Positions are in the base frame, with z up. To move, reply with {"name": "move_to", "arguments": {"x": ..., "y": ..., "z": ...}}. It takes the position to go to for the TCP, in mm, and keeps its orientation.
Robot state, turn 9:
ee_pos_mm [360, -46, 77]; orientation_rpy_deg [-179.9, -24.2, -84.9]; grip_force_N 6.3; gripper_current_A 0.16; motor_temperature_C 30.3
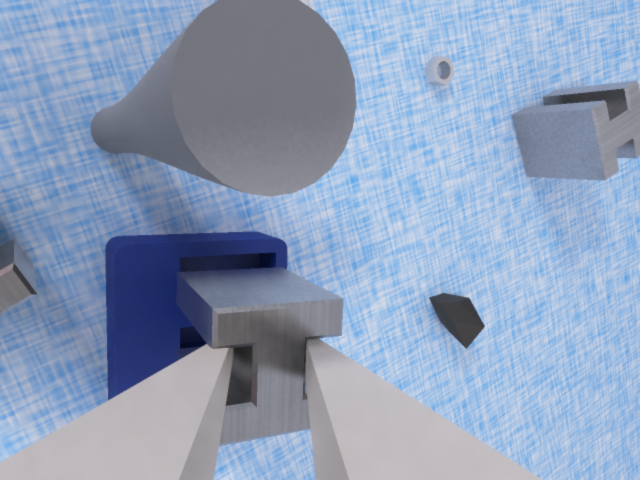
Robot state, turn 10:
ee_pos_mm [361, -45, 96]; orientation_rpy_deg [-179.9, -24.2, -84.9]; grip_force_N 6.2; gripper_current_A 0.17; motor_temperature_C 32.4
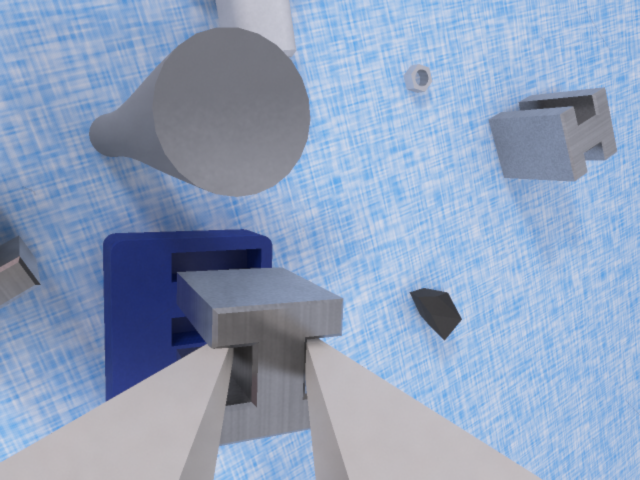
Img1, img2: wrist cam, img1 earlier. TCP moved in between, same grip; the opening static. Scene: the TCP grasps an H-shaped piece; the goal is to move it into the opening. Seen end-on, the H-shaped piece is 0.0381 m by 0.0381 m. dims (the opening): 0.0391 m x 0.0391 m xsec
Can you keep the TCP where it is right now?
{"name": "move_to", "arguments": {"x": 361, "y": -45, "z": 96}}
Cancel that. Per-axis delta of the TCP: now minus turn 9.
[1, 1, 19]
